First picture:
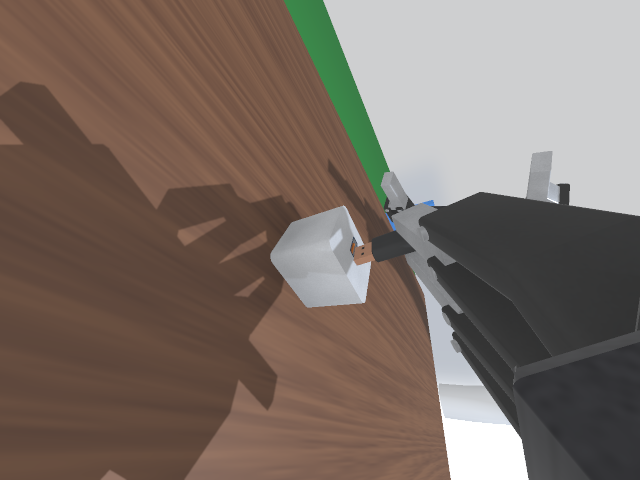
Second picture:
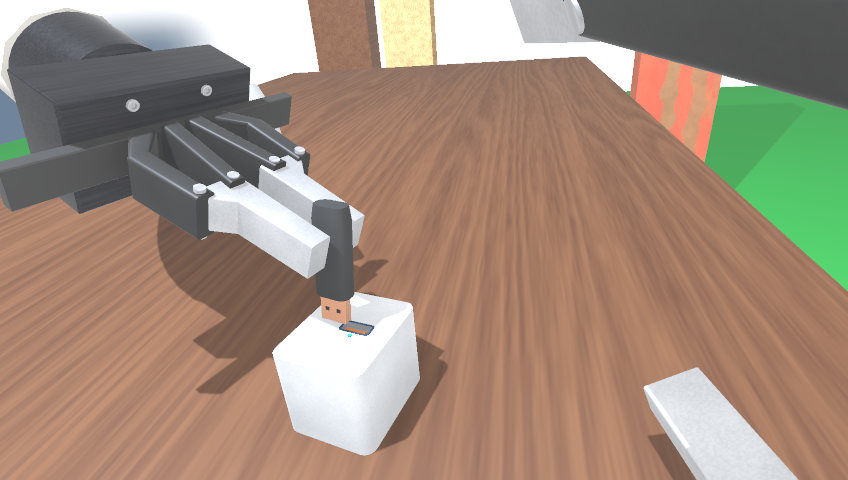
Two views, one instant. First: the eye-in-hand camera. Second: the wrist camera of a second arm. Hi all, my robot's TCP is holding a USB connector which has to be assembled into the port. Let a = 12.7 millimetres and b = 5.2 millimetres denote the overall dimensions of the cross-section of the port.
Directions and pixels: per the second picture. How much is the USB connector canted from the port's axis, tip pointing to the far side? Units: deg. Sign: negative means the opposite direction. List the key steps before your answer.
If it were straight, the USB connector would be seen about 56° from end-on
It's seen about 57° from end-on
Its back end leans 57 - 56 = 1° to the far side, so its tip points to the near side
=> -1
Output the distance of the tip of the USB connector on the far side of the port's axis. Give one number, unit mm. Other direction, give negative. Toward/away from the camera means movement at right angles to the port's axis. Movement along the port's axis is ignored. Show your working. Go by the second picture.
The second picture: tip at (336, 318), port at (356, 327)
The first picture: tip at (355, 256), port at (353, 247)
Let g be the gap along the axis, d the offset away from the second picture's camera, and s the offset to the right in the second picture
s ≈ -7.5 mm
In the second picture it looks 5.4 mm out along the axis: 0.81 g + 0.59 d + 0.01 s = 5.4
In the first picture it looks -0.1 mm out along the axis: 0.93 g - 0.34 d + 0.1 s = -0.1
Solving: g = 2.7 mm, d = 5.5 mm
=> 5.5
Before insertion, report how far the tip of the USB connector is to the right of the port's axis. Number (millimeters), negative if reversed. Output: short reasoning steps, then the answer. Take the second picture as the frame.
Tip at (336, 318), port at (356, 327)
Gap along the axis ≈ 2.7 mm
Pushed straight in, it lands at (337, 323)
Its miss has a component of 18.0 px left
Scale that way ≈ 2.4 px/mm
Offset = 18.0 / 2.4 = 7.5 mm
=> -7.5
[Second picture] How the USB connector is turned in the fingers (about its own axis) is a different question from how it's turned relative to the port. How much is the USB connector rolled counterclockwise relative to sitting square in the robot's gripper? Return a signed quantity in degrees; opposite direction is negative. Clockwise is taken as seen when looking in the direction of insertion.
8
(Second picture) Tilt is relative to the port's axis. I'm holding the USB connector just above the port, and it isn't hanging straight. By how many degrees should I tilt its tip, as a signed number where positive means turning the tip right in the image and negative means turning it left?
7°
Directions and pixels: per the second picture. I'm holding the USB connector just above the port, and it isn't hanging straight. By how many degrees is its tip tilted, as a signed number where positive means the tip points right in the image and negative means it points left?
-7°
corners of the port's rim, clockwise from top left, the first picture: (354, 237), (357, 243), (353, 256), (350, 250)
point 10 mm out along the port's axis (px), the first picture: (369, 243)
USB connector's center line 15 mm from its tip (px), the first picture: (379, 248)
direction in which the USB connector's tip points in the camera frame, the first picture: [-0.82, 0.33, 0.47]
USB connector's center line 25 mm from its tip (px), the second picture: (333, 266)
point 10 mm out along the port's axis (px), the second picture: (353, 308)
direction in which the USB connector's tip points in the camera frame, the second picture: [-0.03, 0.92, 0.40]
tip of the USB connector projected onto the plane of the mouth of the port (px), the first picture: (351, 257)
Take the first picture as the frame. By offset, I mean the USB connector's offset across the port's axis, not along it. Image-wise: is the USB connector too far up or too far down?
Too far down
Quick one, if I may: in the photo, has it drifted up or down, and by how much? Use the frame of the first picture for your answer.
Down, 5.9 mm
